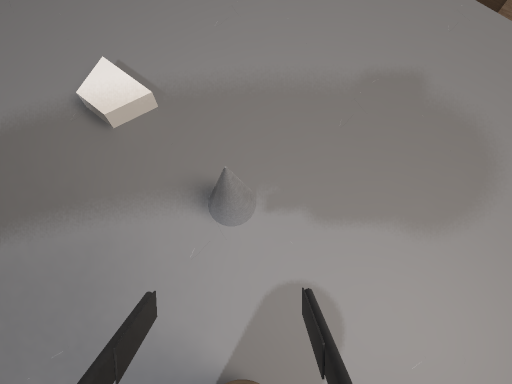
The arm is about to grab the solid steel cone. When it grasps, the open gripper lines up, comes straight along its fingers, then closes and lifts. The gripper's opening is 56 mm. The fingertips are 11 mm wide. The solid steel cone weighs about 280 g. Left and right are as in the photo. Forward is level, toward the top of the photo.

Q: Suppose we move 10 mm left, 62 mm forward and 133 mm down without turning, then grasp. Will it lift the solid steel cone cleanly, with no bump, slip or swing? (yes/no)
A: no

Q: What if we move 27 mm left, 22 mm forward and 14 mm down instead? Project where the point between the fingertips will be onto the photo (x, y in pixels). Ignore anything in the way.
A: (173, 254)

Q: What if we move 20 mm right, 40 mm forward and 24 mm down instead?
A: (275, 222)

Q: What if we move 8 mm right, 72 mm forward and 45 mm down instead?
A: (251, 182)

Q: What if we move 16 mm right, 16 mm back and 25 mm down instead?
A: (268, 345)

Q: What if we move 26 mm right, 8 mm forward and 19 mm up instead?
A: (302, 273)

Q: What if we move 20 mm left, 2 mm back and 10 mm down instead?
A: (181, 309)

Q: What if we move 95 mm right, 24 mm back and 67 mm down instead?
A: (412, 359)

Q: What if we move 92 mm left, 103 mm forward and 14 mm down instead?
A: (70, 106)
